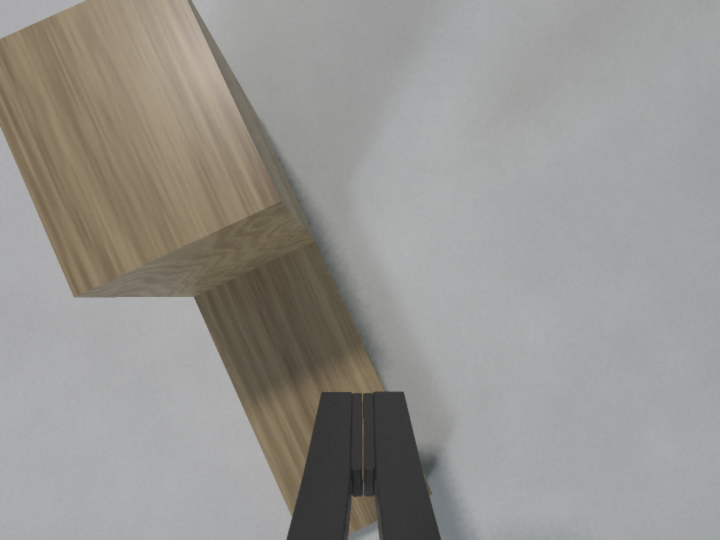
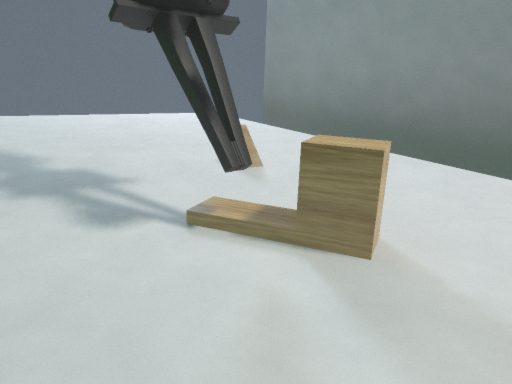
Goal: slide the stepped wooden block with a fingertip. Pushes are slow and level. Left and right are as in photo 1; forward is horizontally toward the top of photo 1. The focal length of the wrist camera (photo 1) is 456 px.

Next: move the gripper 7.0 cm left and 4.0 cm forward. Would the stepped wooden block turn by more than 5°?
Yes

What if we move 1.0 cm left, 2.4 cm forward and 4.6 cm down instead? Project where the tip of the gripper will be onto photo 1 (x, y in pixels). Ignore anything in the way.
[332, 300]

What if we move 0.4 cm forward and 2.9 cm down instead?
[362, 368]

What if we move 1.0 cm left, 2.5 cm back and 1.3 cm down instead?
[324, 494]

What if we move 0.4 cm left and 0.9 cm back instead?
[345, 446]
